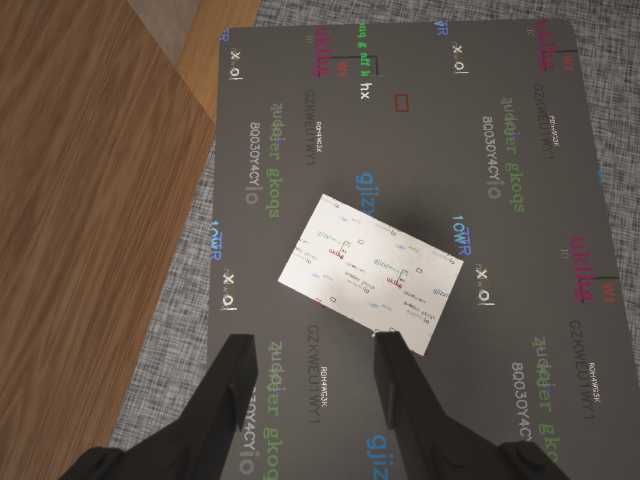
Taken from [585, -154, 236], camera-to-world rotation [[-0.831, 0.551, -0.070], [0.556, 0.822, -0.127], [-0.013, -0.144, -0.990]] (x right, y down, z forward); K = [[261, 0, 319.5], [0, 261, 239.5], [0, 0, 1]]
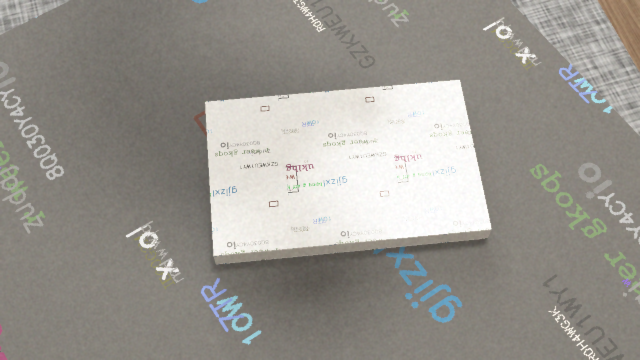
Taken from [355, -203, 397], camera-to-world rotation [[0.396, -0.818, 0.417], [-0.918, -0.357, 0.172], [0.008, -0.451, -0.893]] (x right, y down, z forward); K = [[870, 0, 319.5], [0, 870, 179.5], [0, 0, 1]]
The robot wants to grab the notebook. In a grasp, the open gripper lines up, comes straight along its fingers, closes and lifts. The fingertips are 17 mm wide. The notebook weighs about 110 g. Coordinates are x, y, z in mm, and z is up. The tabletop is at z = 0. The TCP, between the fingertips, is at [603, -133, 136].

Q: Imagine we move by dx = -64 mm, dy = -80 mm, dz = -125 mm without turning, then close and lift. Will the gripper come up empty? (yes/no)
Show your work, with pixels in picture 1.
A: Open fingertips: [305, 194] and [353, 193]
Their height above the table: 11 mm
Way in: clear.
The fingers overlap it by 5 mm from their tips.
They meet a corner or a slope.
That's too steep for friction to hold.
Answer: yes

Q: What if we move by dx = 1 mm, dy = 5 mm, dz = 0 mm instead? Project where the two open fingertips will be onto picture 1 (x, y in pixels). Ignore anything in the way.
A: [260, 368] and [379, 366]
